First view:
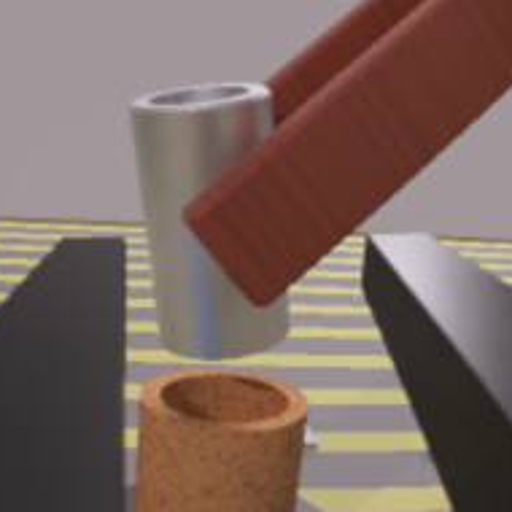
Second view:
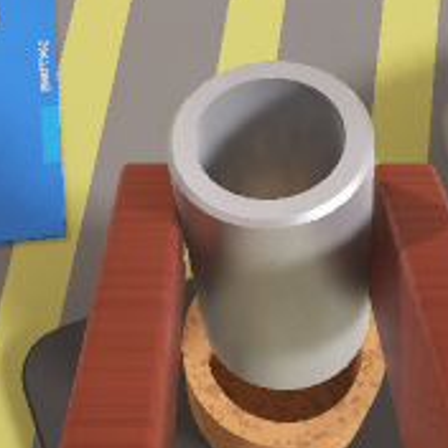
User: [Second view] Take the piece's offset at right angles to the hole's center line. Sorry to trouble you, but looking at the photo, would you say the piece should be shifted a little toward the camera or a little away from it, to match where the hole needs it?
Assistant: toward
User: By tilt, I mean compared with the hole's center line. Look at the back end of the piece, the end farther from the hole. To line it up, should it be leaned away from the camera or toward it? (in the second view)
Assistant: Toward it
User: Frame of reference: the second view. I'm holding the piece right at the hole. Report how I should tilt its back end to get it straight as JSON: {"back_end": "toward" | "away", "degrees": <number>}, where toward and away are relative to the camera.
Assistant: {"back_end": "toward", "degrees": 10}
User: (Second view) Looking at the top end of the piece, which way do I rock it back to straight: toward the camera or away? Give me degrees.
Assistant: Toward the camera, 10°
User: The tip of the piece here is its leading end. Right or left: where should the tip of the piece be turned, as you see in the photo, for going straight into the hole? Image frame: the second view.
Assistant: left
